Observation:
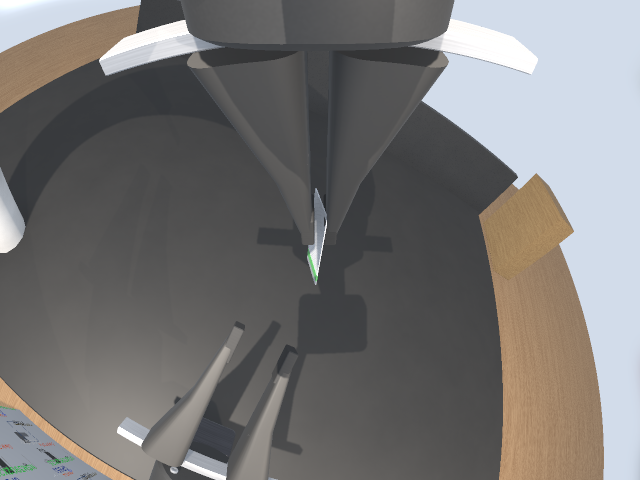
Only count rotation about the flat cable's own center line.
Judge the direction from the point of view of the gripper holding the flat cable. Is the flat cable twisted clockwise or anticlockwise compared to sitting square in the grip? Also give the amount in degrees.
anticlockwise, 15°
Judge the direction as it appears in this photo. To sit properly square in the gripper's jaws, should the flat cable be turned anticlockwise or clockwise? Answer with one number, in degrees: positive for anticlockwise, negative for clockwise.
-15
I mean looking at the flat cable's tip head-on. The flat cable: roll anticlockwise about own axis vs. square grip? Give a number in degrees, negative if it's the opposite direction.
-15
